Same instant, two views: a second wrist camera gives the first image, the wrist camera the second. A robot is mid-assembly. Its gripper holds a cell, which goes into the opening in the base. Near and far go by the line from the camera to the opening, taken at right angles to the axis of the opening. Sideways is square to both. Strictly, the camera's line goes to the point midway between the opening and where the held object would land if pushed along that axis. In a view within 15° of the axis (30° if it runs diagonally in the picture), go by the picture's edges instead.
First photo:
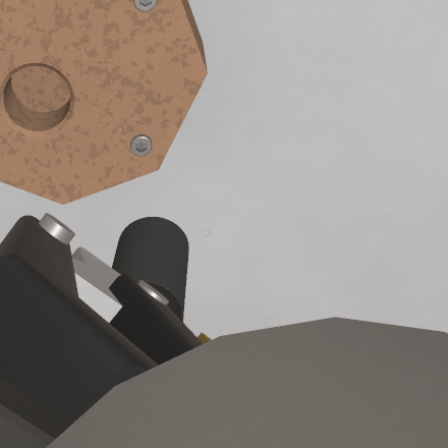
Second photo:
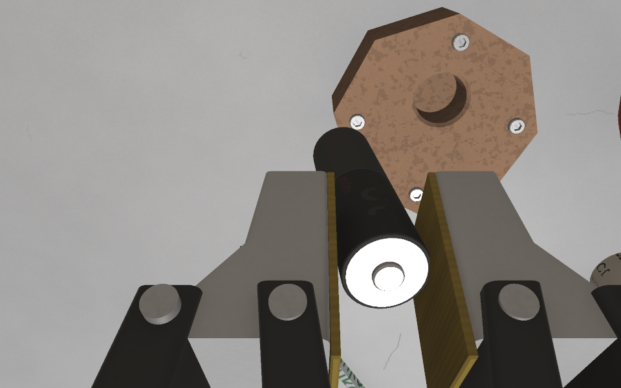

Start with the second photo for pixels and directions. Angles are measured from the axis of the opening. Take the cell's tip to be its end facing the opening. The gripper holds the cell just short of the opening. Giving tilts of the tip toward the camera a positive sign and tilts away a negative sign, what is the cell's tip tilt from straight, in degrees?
+3°
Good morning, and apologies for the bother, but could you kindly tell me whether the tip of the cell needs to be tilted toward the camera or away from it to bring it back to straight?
Away
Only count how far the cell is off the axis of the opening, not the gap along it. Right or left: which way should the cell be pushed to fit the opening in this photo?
It should be pushed to the right.
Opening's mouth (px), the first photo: [36, 101]
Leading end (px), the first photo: [153, 247]
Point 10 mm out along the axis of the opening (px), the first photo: [30, 117]
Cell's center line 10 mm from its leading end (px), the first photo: [149, 271]
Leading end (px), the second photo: [341, 153]
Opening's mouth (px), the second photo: [441, 99]
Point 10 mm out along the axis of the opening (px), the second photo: [449, 108]
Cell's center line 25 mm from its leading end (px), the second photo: [358, 199]
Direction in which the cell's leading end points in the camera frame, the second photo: [-0.09, -0.44, 0.89]
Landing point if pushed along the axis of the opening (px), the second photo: [336, 112]
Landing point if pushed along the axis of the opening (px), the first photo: [154, 169]
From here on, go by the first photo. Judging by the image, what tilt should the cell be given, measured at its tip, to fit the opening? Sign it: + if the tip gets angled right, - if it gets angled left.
-5°
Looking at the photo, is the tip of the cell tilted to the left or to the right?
To the right.
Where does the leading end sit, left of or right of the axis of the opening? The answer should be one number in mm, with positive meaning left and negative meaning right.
-30.5
